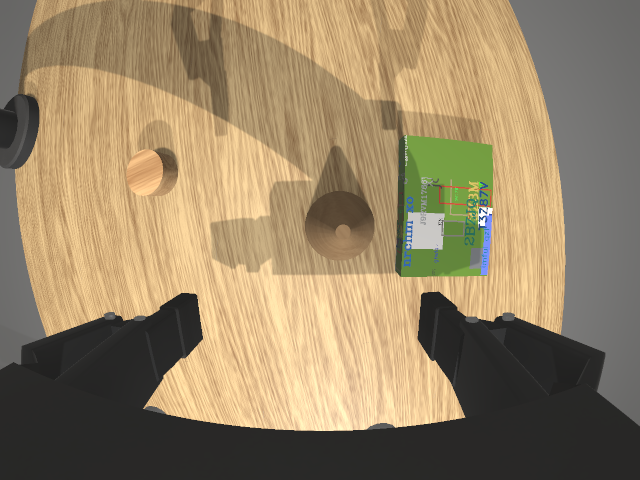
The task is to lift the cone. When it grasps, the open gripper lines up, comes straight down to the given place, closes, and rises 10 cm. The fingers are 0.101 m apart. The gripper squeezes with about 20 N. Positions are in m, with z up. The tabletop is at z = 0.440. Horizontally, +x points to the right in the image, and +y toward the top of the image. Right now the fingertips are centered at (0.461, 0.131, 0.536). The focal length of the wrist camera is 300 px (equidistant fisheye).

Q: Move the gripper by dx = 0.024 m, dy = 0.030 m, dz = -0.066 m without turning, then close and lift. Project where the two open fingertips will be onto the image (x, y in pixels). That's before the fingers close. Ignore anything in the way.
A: (272, 238) and (426, 236)

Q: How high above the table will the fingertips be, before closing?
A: 0.030 m

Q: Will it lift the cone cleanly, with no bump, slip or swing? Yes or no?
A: Yes

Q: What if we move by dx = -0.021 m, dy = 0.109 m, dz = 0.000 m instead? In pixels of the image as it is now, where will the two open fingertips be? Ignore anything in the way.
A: (159, 90) and (374, 70)

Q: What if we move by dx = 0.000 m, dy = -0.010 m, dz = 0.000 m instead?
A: (203, 336) and (416, 337)

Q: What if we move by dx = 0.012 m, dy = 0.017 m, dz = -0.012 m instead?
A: (228, 277) and (437, 274)

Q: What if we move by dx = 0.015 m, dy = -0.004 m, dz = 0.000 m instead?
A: (230, 327) and (448, 323)

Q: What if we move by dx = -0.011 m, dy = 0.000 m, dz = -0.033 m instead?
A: (205, 296) and (383, 296)

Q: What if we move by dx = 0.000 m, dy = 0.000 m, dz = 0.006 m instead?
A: (195, 321) and (422, 321)

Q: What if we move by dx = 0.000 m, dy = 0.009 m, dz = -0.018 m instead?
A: (212, 289) and (410, 287)
